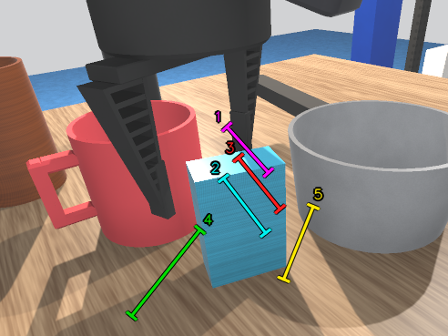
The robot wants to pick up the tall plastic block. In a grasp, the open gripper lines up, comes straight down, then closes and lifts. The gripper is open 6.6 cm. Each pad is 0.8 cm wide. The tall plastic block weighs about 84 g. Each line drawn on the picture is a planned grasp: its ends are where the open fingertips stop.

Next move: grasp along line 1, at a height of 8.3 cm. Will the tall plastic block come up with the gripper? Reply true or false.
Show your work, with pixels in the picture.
Open fingertips: (226, 126) and (268, 172)
Way in: clear.
Between the pads: nothing. They close 0.8 cm short of it.
Answer: false
